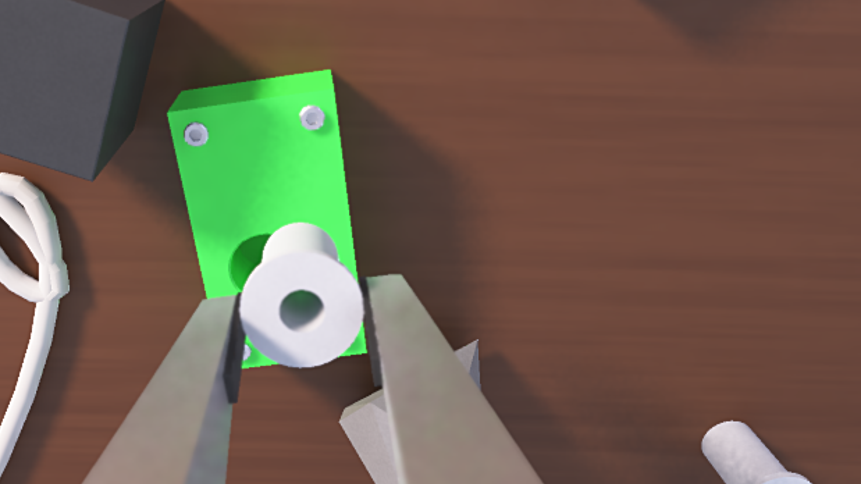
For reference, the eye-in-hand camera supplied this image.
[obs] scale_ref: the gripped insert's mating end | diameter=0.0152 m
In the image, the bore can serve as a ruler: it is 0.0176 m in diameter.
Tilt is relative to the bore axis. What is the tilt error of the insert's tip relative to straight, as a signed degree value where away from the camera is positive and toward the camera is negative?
+6°
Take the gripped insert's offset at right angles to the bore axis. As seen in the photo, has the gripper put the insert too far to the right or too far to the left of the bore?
It has put it too far to the right.
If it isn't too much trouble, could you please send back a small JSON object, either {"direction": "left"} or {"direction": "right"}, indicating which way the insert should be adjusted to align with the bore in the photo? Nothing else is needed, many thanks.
{"direction": "left"}
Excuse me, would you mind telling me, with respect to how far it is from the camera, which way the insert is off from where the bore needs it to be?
Too near the camera
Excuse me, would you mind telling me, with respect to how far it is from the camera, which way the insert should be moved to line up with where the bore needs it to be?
Farther from the camera
